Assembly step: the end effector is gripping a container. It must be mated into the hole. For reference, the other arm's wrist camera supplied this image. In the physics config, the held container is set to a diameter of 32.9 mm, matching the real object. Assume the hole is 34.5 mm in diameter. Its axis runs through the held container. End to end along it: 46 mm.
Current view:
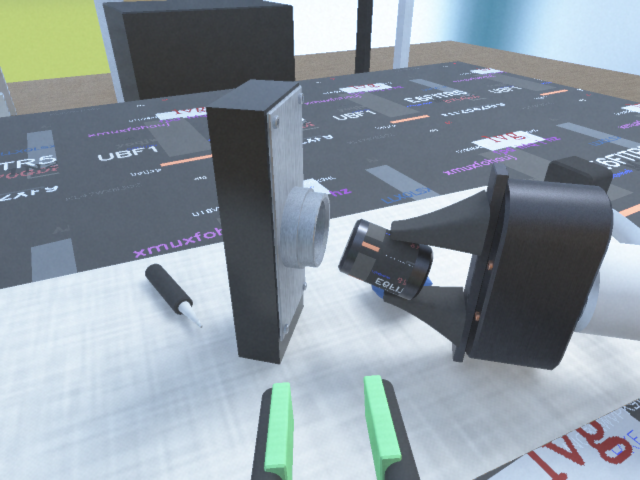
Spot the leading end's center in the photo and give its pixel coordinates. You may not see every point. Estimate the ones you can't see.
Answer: [347, 243]
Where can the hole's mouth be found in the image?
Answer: [322, 230]
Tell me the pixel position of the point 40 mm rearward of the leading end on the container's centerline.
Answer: [412, 270]
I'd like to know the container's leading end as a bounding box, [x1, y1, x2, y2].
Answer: [337, 220, 356, 267]
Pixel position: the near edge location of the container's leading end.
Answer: [347, 245]
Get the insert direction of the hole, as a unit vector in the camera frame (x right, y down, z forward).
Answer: [-0.97, -0.12, 0.19]
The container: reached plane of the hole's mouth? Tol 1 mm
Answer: No
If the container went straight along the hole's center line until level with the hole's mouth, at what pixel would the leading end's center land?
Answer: [322, 240]
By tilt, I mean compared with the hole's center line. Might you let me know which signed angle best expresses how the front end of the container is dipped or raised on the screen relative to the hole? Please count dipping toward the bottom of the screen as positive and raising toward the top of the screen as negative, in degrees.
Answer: -15°
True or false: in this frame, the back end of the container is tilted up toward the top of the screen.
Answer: False
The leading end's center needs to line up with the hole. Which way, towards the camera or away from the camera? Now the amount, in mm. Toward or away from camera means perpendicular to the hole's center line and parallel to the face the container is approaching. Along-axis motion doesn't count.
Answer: Can't tell exactly from this view: somewhere between 10 mm towards and 3 mm away. I'd look again from closer, or from another side.
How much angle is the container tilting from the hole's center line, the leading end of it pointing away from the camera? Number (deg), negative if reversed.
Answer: -9
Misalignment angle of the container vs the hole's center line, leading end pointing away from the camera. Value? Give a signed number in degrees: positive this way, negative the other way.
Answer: -9
